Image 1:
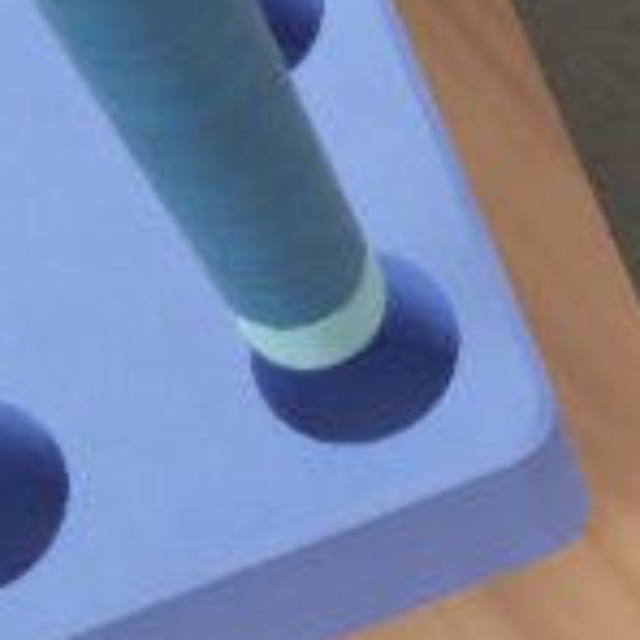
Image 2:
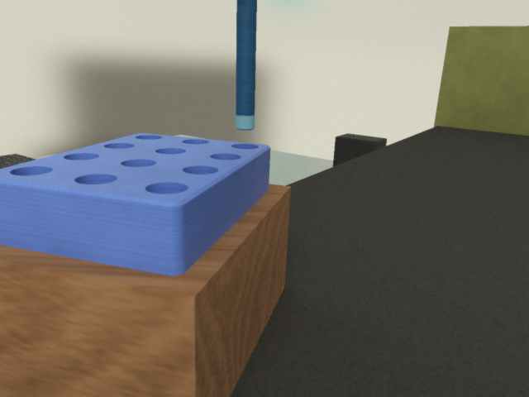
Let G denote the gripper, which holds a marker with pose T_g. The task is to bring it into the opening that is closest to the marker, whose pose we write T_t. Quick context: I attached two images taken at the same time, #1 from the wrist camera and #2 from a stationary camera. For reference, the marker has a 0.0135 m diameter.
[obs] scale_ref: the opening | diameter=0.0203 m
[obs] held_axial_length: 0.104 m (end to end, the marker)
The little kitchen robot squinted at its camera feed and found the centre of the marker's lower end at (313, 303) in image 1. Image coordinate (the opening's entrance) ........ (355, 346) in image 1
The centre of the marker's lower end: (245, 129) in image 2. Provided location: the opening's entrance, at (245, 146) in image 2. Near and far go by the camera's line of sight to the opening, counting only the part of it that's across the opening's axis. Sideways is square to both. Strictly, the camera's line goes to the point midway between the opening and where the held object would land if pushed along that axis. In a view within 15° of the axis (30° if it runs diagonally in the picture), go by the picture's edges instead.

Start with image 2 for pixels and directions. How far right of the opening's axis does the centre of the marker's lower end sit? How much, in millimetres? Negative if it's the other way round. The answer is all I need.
-0.4
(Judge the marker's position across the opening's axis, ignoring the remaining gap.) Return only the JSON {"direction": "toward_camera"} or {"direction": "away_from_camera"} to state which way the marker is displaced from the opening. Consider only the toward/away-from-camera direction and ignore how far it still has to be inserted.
{"direction": "toward_camera"}
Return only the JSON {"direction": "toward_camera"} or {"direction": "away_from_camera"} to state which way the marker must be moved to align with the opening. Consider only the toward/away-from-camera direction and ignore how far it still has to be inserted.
{"direction": "away_from_camera"}
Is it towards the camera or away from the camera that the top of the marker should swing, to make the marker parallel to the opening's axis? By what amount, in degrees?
1 deg towards
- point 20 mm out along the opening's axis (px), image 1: (311, 268)
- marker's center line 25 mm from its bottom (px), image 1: (250, 187)
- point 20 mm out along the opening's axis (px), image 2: (245, 118)
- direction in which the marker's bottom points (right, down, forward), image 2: [-0.03, 0.96, 0.29]
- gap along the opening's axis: 12.8 mm
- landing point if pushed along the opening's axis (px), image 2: (244, 146)
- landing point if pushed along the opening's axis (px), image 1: (341, 352)
